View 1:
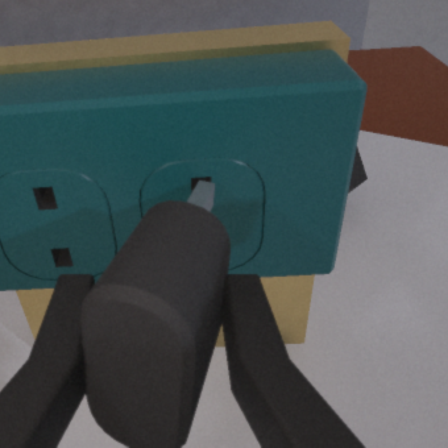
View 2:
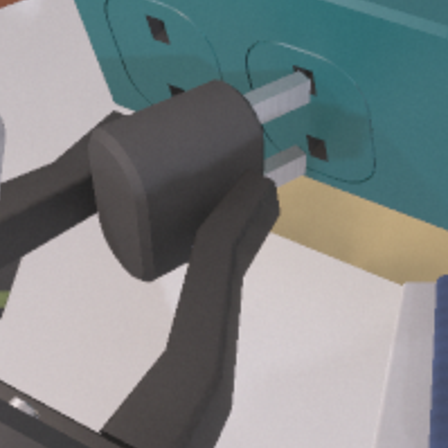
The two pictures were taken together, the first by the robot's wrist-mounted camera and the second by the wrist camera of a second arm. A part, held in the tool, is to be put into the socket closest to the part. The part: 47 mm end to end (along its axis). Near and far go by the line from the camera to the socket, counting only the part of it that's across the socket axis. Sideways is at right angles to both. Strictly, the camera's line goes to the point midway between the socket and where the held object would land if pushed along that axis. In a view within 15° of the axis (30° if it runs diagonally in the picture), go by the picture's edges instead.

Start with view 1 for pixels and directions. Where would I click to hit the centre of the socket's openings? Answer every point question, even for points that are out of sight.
(202,220)
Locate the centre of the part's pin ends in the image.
(203,228)
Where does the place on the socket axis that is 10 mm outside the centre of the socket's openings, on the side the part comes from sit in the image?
(206,248)
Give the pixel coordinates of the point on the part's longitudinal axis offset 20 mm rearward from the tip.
(180,277)
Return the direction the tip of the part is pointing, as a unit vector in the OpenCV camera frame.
[0.35, -0.36, 0.87]
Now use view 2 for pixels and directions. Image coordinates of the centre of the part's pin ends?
(303,123)
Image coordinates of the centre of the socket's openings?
(311,115)
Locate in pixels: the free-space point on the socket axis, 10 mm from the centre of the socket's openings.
(287,144)
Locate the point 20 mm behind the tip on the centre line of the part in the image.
(230,158)
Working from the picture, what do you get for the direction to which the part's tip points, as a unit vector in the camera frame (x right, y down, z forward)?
[0.71, -0.41, 0.57]
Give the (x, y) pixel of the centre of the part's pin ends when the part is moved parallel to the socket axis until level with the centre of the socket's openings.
(311,114)
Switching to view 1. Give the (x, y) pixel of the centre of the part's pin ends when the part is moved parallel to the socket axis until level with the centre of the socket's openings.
(202,220)
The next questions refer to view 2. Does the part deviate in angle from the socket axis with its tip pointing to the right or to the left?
Right
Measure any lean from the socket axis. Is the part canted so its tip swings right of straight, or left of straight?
Right
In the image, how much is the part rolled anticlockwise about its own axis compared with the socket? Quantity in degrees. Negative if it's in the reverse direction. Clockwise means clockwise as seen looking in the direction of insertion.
-5
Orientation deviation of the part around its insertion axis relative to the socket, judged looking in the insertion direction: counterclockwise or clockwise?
clockwise
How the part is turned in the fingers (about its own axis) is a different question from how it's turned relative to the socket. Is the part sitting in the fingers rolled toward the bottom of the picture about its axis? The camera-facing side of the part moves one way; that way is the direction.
Yes
